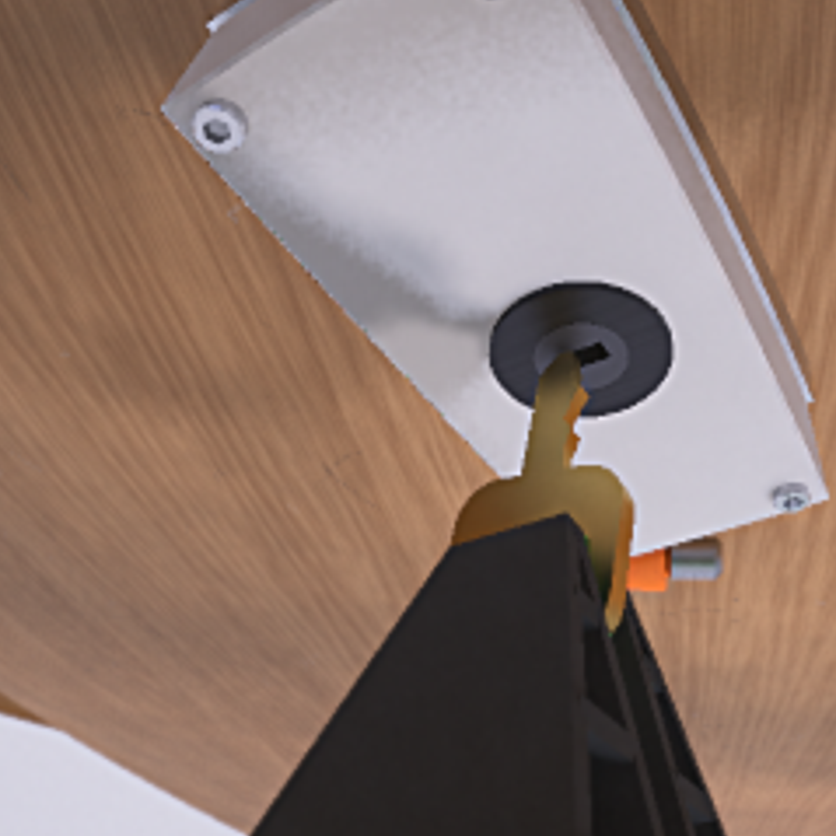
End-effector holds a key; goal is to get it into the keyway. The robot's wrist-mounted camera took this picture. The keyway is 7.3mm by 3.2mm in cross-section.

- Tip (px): (569, 358)
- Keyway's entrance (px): (581, 358)
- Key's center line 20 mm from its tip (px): (546, 488)
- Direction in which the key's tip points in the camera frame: [0.15, -0.81, 0.56]
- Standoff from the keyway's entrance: 1.3 mm
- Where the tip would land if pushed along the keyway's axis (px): (569, 351)
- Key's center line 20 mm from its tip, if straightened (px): (571, 481)
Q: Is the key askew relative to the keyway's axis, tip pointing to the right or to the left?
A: Right
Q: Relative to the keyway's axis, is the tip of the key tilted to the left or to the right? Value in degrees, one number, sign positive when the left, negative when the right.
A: -9
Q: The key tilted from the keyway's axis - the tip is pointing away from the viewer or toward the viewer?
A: Toward
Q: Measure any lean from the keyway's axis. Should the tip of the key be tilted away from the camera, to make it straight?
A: Yes
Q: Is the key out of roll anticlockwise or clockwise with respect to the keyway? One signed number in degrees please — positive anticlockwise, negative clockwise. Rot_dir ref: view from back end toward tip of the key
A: 0
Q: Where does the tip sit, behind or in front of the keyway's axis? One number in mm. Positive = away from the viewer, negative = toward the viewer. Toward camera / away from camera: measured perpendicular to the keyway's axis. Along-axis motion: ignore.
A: -1.3
